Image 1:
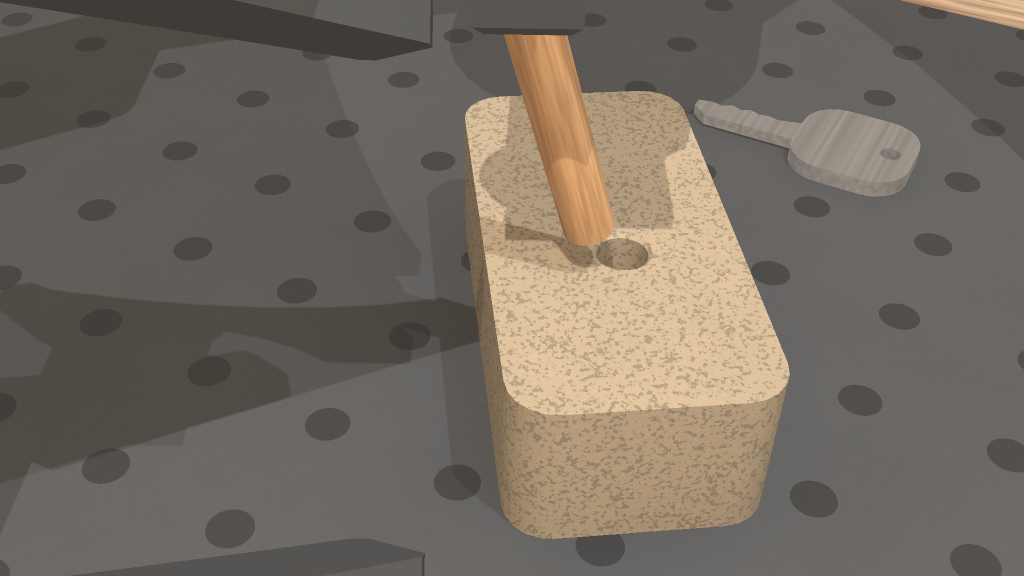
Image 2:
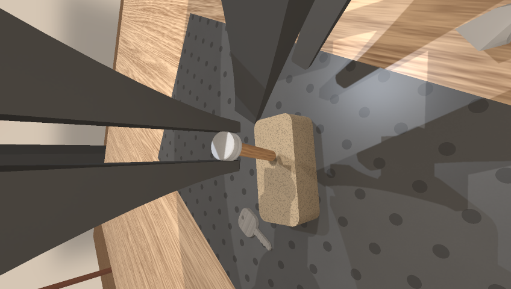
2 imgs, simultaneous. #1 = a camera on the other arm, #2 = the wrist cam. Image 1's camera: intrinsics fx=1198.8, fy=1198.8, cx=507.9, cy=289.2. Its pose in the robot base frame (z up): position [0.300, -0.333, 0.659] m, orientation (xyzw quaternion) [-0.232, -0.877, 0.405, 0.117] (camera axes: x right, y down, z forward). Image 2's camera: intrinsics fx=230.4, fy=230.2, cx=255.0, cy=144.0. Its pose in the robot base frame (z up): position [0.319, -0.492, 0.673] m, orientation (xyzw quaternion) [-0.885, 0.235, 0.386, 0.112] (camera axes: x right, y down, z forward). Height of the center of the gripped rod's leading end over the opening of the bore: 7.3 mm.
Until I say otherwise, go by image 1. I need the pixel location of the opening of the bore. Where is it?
[622, 251]
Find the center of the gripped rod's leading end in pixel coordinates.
[588, 226]
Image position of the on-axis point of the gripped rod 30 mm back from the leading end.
[541, 55]
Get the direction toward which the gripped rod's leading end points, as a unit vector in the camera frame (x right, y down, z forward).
[0.24, 0.66, 0.72]
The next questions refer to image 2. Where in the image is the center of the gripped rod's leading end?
[271, 155]
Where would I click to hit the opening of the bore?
[272, 160]
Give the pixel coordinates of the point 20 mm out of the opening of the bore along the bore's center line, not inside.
[251, 161]
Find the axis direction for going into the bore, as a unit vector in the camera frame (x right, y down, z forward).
[0.74, 0.02, 0.68]
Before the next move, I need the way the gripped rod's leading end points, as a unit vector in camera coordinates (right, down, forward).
[0.53, 0.14, 0.84]
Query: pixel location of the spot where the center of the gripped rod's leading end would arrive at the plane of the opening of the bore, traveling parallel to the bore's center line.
[278, 155]
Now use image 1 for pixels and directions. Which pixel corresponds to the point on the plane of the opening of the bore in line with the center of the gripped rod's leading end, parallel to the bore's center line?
[585, 267]
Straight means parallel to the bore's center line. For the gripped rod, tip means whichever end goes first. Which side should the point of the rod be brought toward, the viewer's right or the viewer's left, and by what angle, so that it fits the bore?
The viewer's left, 13.9°
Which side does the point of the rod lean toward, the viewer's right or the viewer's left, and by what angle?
The viewer's right, 13.9°
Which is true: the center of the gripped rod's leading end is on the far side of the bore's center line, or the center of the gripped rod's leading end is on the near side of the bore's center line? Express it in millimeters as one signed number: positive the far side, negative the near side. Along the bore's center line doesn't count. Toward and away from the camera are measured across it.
-4
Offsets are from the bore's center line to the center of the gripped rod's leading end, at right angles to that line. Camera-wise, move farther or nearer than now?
Farther
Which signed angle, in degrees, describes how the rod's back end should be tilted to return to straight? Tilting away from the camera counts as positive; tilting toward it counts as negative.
+9.1°
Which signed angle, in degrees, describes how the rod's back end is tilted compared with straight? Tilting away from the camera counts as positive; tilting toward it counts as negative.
-9.1°
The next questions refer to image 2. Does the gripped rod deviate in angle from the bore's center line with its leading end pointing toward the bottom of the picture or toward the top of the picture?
Down
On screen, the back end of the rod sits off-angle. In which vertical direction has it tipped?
Up
